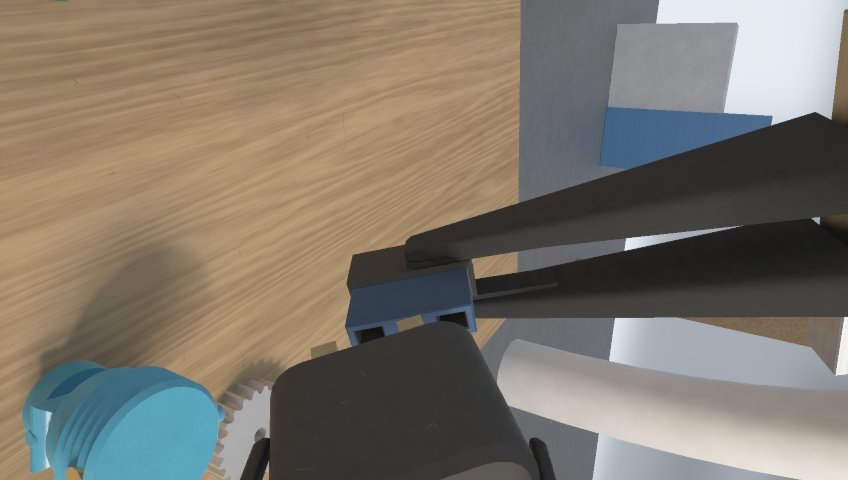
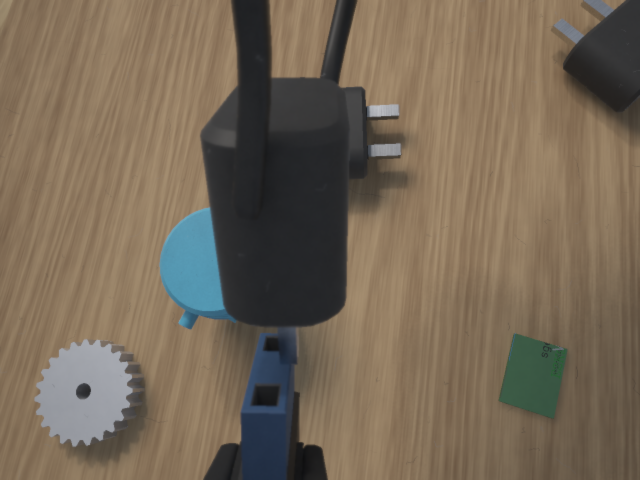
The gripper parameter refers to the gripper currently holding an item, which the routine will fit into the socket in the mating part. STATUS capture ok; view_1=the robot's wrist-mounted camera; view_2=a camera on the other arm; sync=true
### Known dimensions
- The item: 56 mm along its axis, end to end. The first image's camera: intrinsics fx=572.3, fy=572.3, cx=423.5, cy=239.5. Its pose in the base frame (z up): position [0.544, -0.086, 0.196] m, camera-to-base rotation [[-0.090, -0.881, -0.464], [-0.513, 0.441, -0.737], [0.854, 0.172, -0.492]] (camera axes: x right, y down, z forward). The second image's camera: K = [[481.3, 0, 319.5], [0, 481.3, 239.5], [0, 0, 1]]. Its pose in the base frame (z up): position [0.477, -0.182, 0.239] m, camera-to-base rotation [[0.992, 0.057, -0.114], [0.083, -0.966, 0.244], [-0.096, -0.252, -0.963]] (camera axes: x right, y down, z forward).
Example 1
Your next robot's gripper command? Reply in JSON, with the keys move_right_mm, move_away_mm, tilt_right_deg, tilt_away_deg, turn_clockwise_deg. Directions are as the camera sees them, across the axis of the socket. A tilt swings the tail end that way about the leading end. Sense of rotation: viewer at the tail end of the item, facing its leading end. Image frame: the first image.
{"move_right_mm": 11.0, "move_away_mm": 1.2, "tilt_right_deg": -13, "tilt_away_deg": 2, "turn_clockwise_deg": -1}
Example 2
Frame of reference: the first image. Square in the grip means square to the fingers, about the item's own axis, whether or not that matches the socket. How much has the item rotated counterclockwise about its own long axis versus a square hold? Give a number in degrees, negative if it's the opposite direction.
11.6
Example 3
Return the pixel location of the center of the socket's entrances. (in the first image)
[411, 329]
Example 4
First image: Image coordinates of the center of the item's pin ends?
[367, 336]
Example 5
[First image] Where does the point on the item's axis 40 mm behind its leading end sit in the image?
[396, 459]
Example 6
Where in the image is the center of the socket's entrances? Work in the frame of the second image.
[271, 366]
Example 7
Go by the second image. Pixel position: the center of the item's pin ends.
[292, 325]
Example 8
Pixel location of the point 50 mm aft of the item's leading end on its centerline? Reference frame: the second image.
[283, 130]
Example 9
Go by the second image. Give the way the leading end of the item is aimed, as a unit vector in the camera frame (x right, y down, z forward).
[0.01, 0.87, 0.49]
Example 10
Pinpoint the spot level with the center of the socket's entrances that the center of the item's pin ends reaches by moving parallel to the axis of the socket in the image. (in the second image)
[292, 345]
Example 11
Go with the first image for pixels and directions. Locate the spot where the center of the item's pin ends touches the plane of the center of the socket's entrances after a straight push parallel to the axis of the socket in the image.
[369, 323]
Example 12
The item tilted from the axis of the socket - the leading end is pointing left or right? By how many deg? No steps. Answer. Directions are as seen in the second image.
Right, 2.8°
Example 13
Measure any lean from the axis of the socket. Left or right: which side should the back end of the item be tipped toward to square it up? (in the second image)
Right
